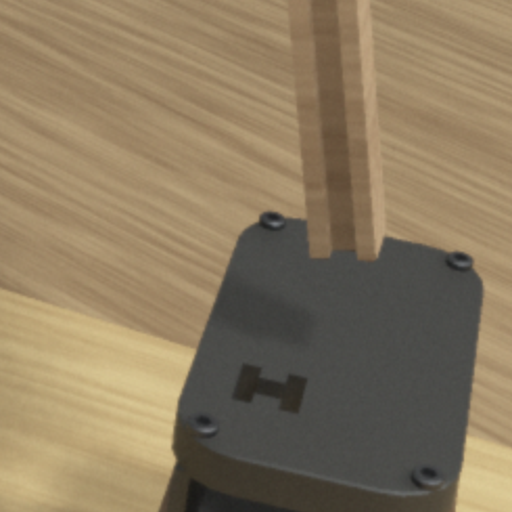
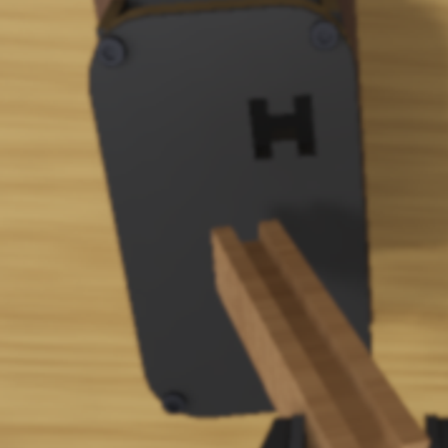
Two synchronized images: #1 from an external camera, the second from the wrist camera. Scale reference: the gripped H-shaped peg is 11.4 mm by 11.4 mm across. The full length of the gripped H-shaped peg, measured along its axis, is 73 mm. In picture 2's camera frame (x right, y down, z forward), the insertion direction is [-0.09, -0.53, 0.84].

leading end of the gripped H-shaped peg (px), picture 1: (348, 245)
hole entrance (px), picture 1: (270, 388)
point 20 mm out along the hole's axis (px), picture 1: (287, 288)
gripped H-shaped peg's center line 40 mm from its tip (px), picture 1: (331, 31)
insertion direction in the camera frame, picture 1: [-0.13, 0.90, 0.41]
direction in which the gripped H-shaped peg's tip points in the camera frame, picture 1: [0.11, 0.92, 0.37]
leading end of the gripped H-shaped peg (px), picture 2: (246, 253)
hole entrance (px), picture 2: (282, 127)
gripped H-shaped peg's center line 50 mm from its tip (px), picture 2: (329, 395)
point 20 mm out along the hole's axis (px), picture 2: (285, 165)
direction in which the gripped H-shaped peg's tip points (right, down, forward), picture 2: [-0.32, -0.49, 0.81]
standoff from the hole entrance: 22.5 mm
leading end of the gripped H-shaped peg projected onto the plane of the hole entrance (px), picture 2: (247, 204)
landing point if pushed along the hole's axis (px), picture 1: (327, 355)
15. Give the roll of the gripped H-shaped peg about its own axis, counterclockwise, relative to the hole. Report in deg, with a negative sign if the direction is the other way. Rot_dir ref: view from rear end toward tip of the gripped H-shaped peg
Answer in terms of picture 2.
-2.6
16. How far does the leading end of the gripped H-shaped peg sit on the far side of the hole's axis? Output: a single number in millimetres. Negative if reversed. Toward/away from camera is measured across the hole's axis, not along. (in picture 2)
15.2
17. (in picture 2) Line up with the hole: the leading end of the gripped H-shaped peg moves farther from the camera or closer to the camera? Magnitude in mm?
closer, 15.2 mm
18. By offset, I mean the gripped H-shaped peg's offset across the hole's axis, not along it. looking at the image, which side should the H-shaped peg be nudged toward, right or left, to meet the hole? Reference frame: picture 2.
right
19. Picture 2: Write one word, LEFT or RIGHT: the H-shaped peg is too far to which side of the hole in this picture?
LEFT
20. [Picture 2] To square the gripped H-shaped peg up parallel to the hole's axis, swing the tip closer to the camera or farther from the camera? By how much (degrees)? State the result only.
closer, 1.5°
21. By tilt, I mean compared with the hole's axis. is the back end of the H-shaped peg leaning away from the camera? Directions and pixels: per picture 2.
no
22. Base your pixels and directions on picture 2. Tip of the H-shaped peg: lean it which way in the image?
Right
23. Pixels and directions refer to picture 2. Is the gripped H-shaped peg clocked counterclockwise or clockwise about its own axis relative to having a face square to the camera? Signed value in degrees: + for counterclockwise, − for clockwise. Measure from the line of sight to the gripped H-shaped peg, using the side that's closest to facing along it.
-23.9
